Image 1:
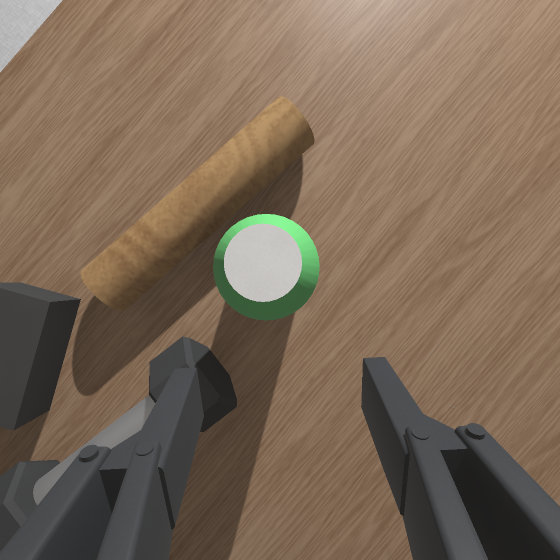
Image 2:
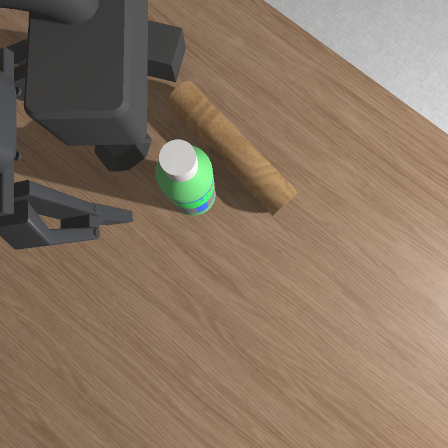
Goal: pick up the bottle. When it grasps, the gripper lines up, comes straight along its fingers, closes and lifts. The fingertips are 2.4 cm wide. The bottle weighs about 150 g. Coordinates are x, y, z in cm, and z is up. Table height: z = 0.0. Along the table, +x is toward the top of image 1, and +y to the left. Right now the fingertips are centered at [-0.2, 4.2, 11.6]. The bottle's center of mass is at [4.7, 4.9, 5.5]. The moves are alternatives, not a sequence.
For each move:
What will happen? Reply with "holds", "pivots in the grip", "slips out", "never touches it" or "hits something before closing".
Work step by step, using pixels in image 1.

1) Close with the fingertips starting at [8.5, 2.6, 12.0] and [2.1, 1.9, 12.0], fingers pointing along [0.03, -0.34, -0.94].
Open fingertips: [323, 166] and [340, 331]
Their height above the table: 12.0 cm
Way in: clear.
The fingers overlap it by 1.5 cm from their tips.
They meet a corner or a slope.
That's too steep for friction to hold.
Answer: slips out

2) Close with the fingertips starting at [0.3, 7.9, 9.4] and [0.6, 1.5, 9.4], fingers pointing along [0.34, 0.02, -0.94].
Open fingertips: [198, 364] and [338, 356]
Their height above the table: 9.4 cm
Way in: clear.
Between the pads: nothing. They close 1.6 cm to the side of it.
Answer: never touches it

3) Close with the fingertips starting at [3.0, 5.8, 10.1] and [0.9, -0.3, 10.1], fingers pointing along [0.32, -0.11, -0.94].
Open fingertips: [244, 306] and [382, 353]
Their height above the table: 10.1 cm
Way in: a finger hits the bottle at [244, 293].
Answer: hits something before closing

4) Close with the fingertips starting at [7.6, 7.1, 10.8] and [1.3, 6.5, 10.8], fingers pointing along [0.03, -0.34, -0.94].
Open fingertips: [210, 195] and [226, 348]
Their height above the table: 10.8 cm
Way in: clear.
The fingers overlap it by 1.6 cm from their tips.
They meet a corner or a slope.
That's too steep for friction to hold.
Answer: slips out

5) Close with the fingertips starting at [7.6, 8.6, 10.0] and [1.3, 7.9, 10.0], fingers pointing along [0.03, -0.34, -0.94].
Open fingertips: [181, 200] and [196, 345]
Their height above the table: 10.0 cm
Way in: clear.
Between the pads: nothing. They close 0.7 cm short of it.
Answer: never touches it
